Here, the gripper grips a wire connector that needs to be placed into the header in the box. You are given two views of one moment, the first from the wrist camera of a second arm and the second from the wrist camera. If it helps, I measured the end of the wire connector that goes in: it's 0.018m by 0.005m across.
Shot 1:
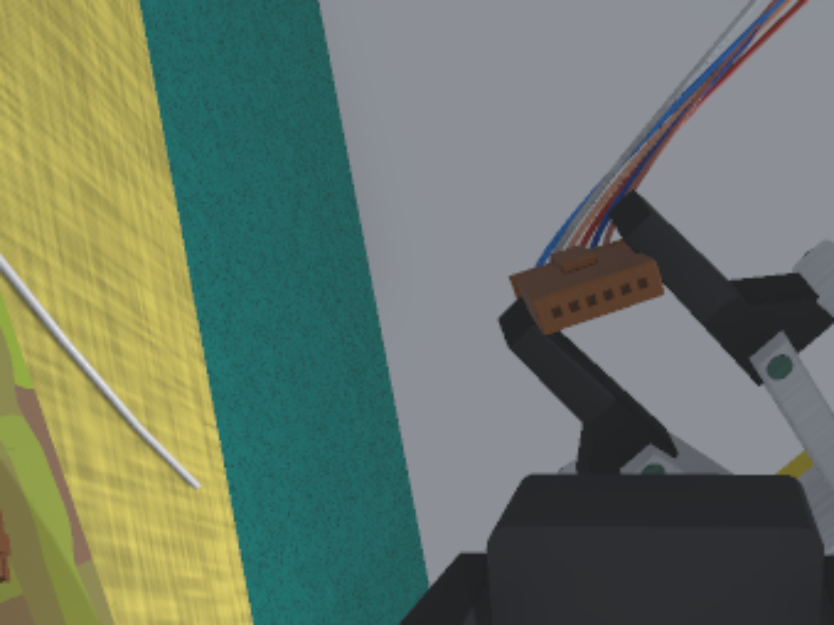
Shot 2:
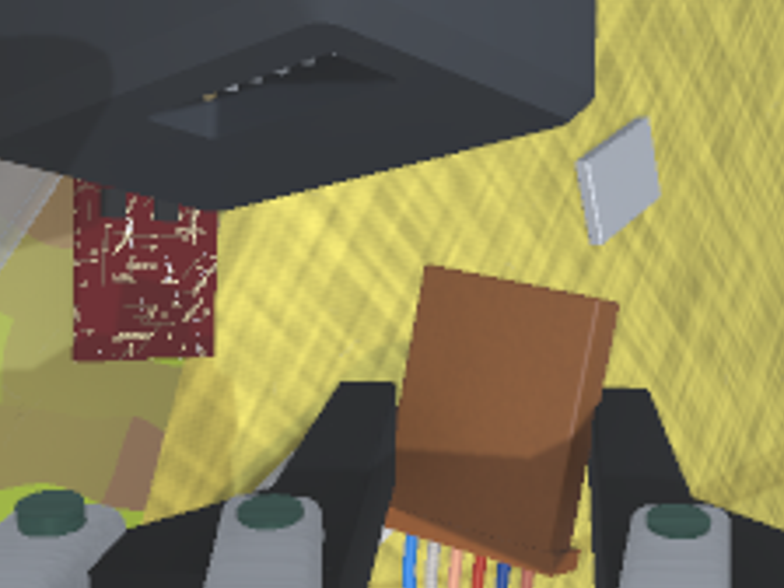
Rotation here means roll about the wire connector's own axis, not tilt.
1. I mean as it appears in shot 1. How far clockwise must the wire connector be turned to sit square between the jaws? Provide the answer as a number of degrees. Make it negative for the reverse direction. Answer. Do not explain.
-26

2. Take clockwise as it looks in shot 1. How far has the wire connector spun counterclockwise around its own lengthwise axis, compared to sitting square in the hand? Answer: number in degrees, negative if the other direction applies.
-26

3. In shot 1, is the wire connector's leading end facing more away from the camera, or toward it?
toward

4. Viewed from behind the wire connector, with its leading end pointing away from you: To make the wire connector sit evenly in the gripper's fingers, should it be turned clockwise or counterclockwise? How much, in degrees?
26 degrees clockwise
